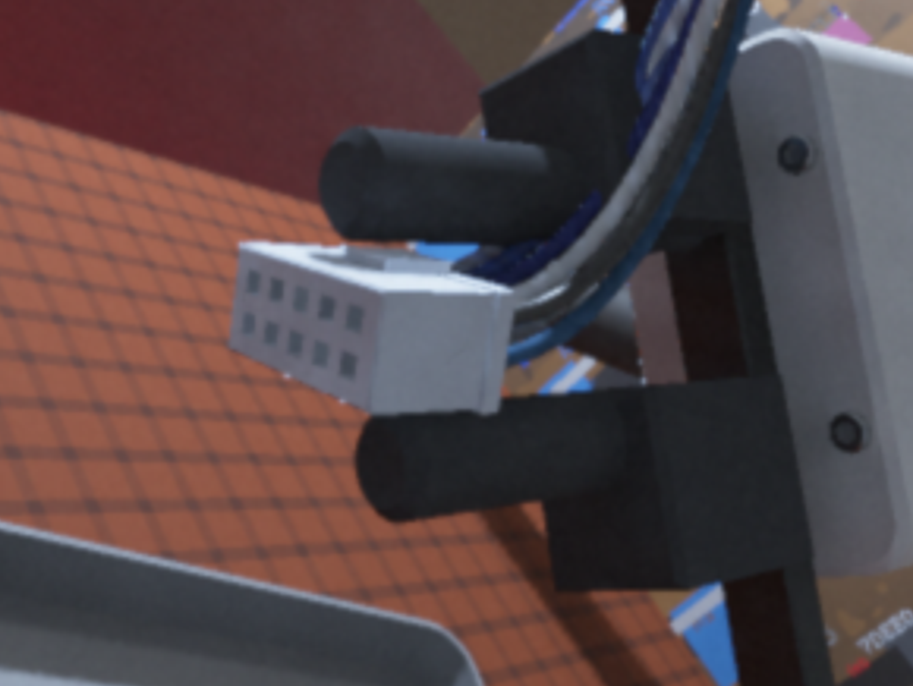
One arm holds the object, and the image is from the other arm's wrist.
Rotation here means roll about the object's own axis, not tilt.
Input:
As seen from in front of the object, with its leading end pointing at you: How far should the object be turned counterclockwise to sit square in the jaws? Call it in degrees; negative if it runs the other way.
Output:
24

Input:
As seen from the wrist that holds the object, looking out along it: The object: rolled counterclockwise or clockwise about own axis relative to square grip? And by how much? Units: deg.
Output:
counterclockwise, 24°

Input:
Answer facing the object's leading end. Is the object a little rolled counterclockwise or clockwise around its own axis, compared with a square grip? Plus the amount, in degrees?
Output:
clockwise, 24°
